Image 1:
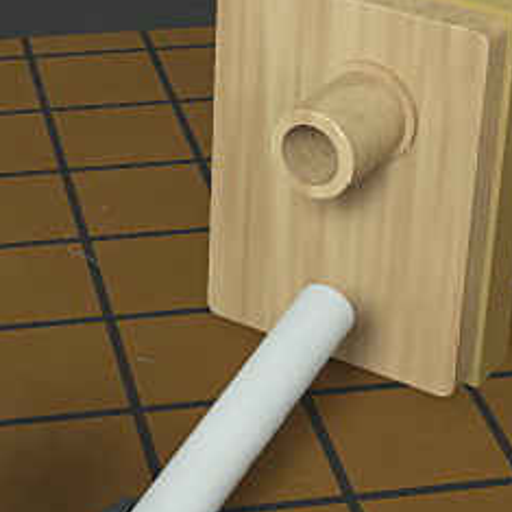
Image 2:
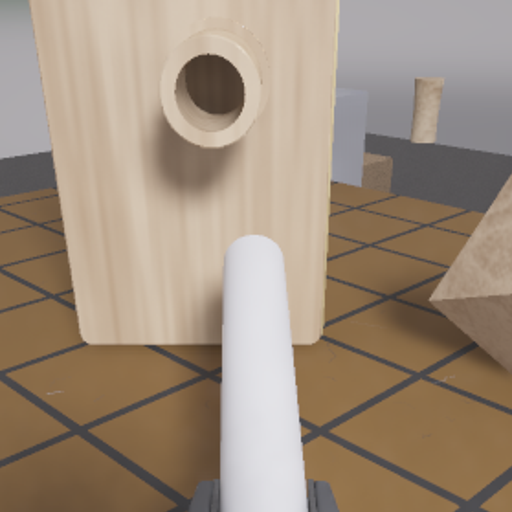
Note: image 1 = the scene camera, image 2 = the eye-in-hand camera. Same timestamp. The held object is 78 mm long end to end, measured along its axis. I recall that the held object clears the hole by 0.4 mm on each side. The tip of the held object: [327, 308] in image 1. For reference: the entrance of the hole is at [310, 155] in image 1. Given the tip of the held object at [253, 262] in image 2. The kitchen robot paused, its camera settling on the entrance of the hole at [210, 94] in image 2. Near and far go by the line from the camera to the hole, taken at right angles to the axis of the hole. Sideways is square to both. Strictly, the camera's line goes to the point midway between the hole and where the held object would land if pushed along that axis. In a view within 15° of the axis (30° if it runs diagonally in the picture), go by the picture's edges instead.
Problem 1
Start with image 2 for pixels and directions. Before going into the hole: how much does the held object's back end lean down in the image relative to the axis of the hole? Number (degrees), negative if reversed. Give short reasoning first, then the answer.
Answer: Leading end at [253, 262]
50 mm back along its center line: [259, 413]
If it were straight, that would be at [250, 361]
The difference has a component of 55.4 px down in the image
At about 5.16 px/mm, that's 55.4 / 5.16 = 10.7 mm
Its back end leans asin(10.7 / 50) = 12° that way, so its leading end points up in the image
Answer: 12
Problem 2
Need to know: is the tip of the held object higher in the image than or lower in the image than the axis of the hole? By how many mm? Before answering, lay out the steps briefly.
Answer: Leading end at [253, 262], hole at [210, 94]
Gap along the axis ≈ 4.0 mm
Pushed straight in, it lands at [253, 256]
Its miss has a component of 162.2 px down in the image
Scale that way ≈ 4.81 px/mm
Offset = 162.2 / 4.81 = 33.7 mm
Answer: Lower, 33.7 mm
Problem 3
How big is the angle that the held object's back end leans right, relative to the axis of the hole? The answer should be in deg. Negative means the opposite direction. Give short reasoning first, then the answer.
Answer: Leading end at [253, 262]
50 mm back along its center line: [259, 413]
If it were straight, that would be at [250, 361]
The difference has a component of 9.3 px right
At about 5.85 px/mm, that's 9.3 / 5.85 = 1.6 mm
Its back end leans asin(1.6 / 50) = 2° that way, so its leading end points left
Answer: 2
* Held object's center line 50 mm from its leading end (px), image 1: [213, 460]
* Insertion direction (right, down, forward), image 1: [0.55, -0.37, 0.75]
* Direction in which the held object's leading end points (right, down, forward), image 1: [0.52, -0.56, 0.65]
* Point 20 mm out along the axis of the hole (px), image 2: [203, 108]
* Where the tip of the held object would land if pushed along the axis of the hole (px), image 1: [335, 300]
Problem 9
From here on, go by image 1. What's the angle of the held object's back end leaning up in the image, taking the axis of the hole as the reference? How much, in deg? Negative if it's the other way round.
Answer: -9
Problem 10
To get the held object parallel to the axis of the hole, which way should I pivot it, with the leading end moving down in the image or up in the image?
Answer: Down
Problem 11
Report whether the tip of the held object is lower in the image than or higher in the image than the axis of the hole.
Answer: Lower
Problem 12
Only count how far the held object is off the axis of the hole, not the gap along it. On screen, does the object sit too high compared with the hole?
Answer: No
